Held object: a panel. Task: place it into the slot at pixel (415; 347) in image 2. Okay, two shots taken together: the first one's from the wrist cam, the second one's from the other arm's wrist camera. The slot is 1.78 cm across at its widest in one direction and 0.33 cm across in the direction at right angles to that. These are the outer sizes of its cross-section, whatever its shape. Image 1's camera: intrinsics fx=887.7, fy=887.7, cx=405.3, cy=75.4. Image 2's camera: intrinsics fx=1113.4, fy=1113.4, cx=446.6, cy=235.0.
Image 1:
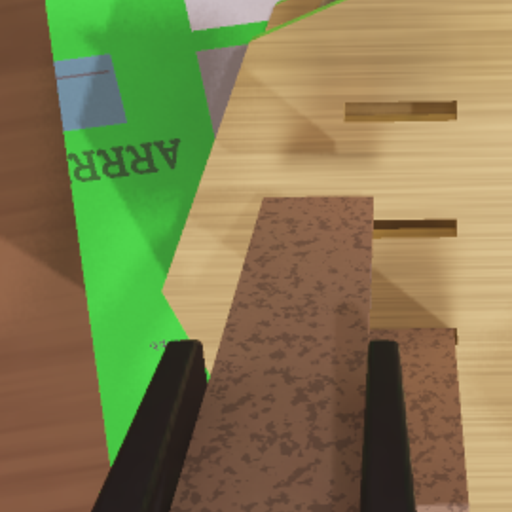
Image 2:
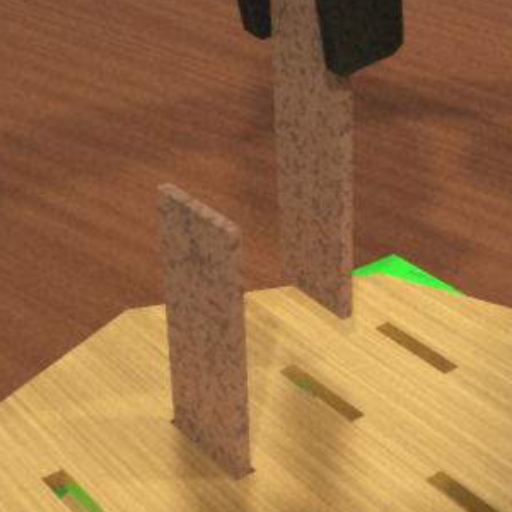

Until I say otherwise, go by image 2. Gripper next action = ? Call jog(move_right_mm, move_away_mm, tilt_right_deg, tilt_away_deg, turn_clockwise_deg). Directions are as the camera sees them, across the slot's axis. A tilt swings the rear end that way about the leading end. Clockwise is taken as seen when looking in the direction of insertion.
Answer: jog(16.7, -1.9, 1, 2, -1)
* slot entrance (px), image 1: (399, 111)
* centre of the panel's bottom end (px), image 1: (318, 202)
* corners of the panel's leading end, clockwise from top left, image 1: (263, 196), (373, 195), (373, 208), (264, 209)
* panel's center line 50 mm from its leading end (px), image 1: (280, 436)
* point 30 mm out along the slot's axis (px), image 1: (397, 191)
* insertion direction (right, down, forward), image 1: [0.00, -0.29, 0.96]
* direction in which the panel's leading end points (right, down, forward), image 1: [-0.02, -0.32, 0.95]
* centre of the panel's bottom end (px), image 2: (316, 296)
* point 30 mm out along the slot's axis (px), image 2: (423, 187)
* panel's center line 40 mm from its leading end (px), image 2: (311, 70)
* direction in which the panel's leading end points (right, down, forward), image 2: [-0.04, 0.86, 0.50]
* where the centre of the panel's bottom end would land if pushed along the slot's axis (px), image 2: (316, 339)
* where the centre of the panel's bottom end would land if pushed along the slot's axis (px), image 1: (324, 180)
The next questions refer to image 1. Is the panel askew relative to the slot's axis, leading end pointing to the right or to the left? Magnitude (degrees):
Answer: left, 1 degree
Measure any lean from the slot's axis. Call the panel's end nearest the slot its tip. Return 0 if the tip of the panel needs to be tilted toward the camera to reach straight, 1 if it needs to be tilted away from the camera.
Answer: 1
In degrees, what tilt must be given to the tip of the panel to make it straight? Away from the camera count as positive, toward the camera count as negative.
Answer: +2°
